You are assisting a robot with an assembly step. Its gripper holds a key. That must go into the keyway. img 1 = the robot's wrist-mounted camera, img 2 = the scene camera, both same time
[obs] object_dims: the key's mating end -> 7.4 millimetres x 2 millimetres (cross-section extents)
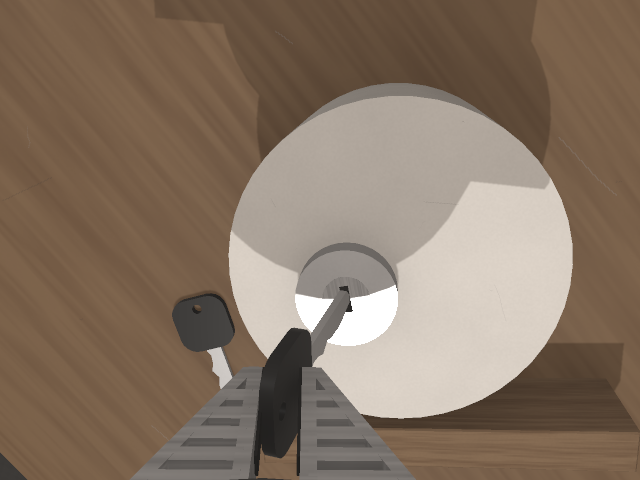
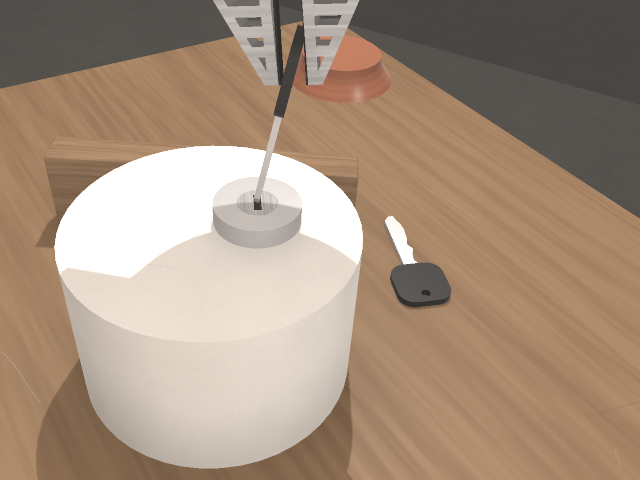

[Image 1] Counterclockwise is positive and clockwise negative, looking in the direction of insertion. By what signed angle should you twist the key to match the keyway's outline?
+12°

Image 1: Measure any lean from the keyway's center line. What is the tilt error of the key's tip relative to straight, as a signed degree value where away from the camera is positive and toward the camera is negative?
-6°

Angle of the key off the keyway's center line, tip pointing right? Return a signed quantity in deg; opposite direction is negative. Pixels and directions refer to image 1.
11

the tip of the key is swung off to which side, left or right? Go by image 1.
right

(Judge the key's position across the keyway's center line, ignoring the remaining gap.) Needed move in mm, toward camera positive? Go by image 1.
-1.1 mm

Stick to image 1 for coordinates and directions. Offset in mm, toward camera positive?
1.1 mm
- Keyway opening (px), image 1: (346,299)
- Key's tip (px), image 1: (346,298)
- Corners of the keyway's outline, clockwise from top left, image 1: (339,286), (347,285), (353,311), (344,312)
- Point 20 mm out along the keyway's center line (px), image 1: (340,330)
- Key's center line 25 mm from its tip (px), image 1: (317,343)
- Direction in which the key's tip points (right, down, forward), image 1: [0.31, -0.35, 0.88]
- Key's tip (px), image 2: (256,200)
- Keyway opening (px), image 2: (257,202)
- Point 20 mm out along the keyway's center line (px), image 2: (257,150)
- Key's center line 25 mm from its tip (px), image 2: (274,133)
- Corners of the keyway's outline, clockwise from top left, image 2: (253,195), (260,195), (262,210), (254,210)
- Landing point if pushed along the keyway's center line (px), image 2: (256,204)
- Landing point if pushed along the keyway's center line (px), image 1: (346,295)

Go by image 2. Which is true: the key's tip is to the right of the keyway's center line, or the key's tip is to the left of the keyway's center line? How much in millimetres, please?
0.3 mm left

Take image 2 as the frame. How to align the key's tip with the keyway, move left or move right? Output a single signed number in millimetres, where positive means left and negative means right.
-0.3
